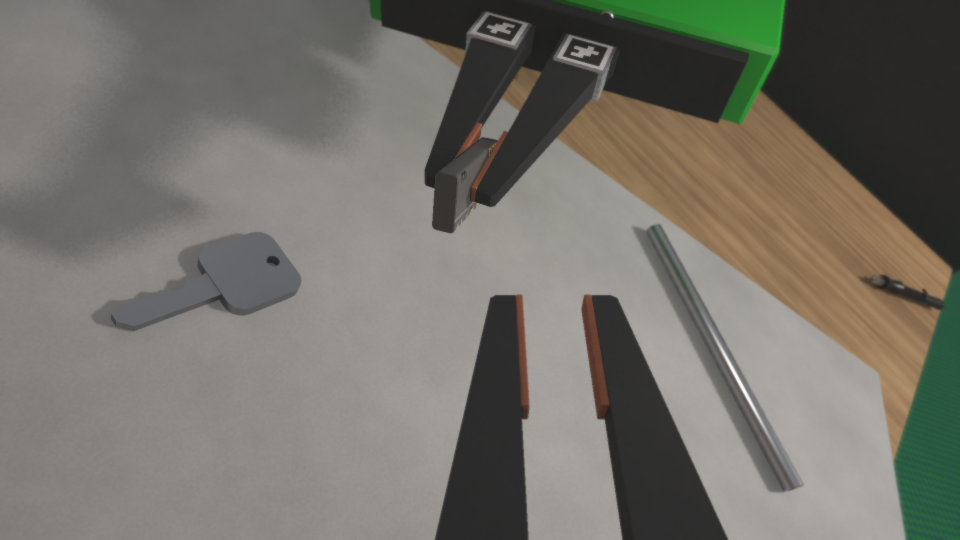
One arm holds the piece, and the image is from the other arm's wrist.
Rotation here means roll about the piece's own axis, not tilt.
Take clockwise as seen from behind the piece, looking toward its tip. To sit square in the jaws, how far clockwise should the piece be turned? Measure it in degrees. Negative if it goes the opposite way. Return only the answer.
-7
